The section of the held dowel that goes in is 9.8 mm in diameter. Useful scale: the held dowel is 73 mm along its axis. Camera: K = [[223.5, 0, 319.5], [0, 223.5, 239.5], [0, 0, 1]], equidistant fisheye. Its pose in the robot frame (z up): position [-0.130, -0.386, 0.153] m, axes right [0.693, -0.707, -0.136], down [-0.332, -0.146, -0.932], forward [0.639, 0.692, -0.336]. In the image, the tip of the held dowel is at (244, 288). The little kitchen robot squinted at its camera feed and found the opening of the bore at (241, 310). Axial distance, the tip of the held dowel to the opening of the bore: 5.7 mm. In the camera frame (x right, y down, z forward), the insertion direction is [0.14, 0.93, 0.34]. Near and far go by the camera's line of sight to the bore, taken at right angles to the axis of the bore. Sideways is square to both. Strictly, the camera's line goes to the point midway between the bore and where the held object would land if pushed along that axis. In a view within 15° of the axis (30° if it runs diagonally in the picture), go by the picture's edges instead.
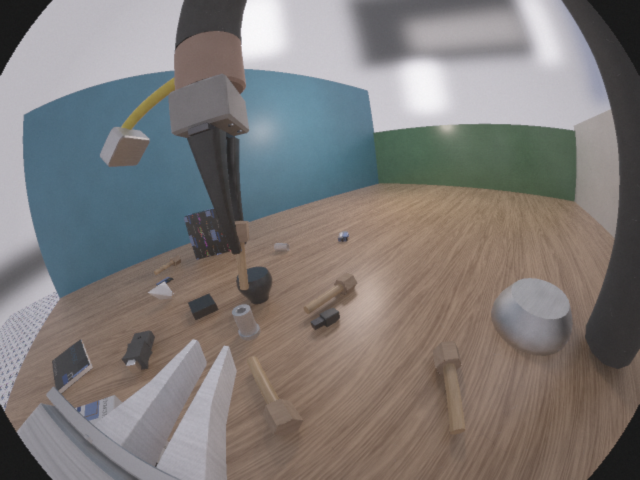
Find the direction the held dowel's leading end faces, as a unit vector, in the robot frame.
[-0.17, 0.04, -0.98]

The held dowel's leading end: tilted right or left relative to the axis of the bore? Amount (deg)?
10° left

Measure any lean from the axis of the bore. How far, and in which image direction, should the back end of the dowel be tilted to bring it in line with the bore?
10° to the left

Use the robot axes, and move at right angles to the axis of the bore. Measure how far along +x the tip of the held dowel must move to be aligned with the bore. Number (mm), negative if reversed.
-20.3

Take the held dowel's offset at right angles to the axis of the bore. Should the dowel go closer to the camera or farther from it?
Closer

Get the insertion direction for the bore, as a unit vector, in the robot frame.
[0.00, 0.00, -1.00]

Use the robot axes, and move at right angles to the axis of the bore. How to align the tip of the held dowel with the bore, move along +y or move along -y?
-y

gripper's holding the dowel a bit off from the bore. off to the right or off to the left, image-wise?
to the right

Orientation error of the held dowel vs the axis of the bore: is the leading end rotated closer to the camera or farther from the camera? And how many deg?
1° closer
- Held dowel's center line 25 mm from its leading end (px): (241, 267)
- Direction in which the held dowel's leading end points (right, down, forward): [-0.01, 0.97, 0.25]
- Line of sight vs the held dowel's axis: 64°
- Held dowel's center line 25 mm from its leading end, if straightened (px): (238, 268)
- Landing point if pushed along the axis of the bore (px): (245, 292)
